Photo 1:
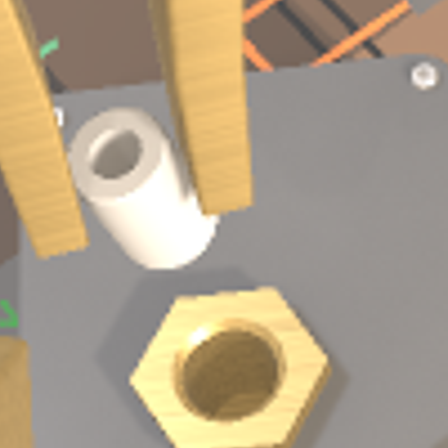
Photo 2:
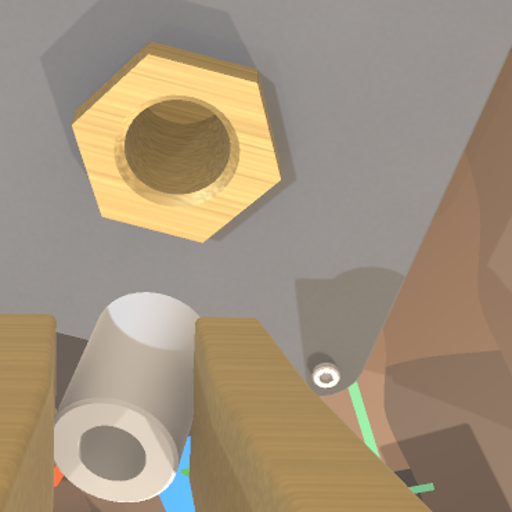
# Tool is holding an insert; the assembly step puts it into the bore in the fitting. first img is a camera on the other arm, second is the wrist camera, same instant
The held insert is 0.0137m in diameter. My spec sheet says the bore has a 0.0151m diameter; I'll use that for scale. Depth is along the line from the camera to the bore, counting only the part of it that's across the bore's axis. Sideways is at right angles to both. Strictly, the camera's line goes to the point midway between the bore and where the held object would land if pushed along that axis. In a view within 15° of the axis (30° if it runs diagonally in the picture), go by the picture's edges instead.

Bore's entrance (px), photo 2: [176, 152]
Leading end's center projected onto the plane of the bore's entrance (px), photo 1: [227, 370]
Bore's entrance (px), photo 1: [228, 369]
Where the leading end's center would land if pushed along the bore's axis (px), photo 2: [175, 152]
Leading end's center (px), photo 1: [168, 223]
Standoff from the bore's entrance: 45.9 mm

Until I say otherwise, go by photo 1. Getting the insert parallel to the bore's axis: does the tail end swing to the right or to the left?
Right

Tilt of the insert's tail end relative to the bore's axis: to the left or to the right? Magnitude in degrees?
9° left
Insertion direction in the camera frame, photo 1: [0.08, 0.43, 0.90]
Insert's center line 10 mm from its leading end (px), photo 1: [142, 189]
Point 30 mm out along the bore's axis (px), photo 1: [192, 278]
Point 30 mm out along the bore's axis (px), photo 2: [163, 267]
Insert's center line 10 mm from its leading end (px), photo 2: [133, 395]
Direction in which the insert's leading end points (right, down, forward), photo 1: [0.23, 0.39, 0.89]
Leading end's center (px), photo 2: [153, 343]
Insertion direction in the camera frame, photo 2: [0.12, -0.57, 0.81]
